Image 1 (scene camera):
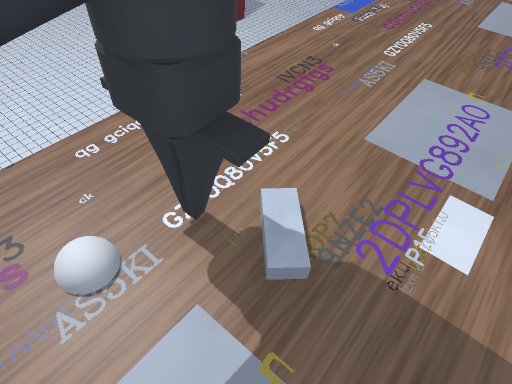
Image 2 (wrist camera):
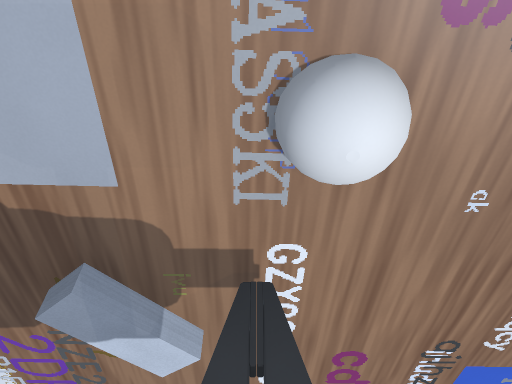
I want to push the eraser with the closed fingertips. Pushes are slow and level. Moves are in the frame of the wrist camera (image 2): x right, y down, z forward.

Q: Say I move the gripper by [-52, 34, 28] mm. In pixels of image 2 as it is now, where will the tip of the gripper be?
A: [133, 351]

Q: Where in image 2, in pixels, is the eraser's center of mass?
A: [126, 325]

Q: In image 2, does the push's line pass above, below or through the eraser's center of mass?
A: Below it

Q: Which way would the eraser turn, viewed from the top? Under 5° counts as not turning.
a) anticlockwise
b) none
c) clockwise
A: c

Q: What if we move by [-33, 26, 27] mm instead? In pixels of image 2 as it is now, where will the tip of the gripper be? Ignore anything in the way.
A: [179, 332]
